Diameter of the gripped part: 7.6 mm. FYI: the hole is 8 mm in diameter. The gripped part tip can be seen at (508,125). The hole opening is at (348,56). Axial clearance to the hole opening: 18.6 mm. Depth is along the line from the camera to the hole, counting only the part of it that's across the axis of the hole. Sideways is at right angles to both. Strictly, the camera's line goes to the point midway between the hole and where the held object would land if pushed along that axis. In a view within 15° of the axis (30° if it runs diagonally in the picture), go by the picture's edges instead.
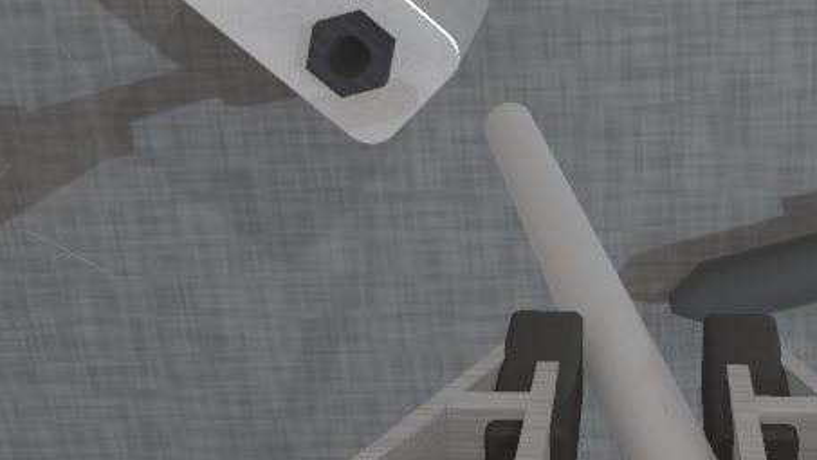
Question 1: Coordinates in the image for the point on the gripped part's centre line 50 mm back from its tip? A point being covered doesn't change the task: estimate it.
(598,312)
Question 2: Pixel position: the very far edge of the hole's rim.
(338,75)
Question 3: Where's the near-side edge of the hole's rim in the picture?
(358,38)
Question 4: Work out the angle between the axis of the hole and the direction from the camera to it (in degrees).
27 degrees
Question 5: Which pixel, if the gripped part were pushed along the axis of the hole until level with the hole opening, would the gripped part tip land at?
(523,79)
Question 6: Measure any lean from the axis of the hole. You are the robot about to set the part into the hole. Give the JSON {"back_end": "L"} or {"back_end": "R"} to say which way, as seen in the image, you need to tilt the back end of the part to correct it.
{"back_end": "L"}
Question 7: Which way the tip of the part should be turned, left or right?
It should be turned to the right.
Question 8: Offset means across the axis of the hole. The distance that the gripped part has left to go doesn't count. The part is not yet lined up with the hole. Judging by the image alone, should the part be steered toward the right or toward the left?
Toward the left
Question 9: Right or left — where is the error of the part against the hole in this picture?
Right
